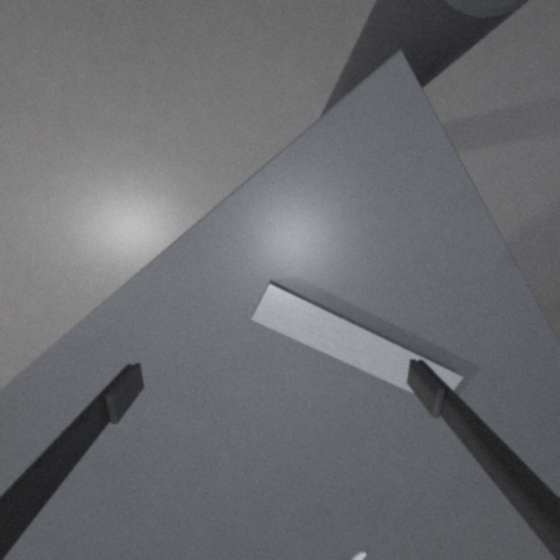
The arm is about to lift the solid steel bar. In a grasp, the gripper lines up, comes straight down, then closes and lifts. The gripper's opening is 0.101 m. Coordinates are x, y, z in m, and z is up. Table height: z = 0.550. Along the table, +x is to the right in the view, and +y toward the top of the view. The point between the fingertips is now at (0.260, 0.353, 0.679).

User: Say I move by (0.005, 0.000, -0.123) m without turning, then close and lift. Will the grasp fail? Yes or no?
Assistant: Yes
